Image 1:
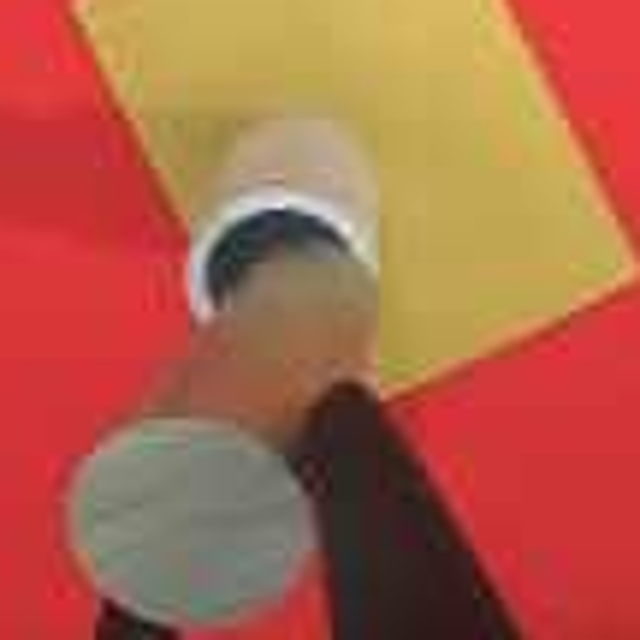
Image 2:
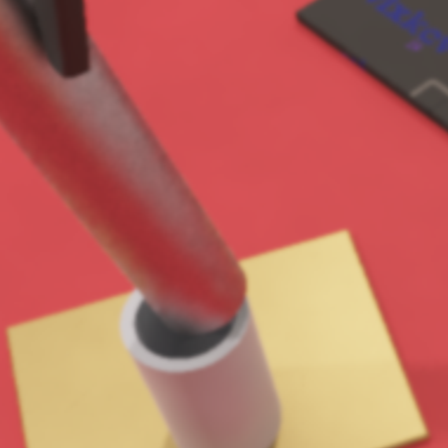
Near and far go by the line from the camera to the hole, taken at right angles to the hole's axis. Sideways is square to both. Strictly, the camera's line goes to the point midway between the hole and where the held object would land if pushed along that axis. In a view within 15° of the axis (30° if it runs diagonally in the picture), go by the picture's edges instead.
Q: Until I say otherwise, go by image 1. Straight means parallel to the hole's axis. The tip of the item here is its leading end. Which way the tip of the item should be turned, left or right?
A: It should be turned to the left.
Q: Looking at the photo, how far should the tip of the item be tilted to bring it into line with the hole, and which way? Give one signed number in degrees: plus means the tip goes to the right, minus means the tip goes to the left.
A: -5°
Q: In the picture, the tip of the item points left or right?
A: right
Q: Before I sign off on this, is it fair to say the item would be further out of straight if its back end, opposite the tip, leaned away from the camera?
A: No
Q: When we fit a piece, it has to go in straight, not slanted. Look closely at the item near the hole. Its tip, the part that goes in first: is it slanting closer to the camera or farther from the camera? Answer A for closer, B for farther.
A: B
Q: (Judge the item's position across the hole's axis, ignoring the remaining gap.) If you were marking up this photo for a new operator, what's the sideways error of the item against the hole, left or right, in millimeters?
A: Right, 5 mm
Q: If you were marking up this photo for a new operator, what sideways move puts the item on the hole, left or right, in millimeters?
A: Left, 5 mm
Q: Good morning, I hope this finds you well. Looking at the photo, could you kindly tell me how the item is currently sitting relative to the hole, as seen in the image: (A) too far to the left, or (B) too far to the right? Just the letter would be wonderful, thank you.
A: B
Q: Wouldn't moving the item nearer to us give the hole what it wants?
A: Yes
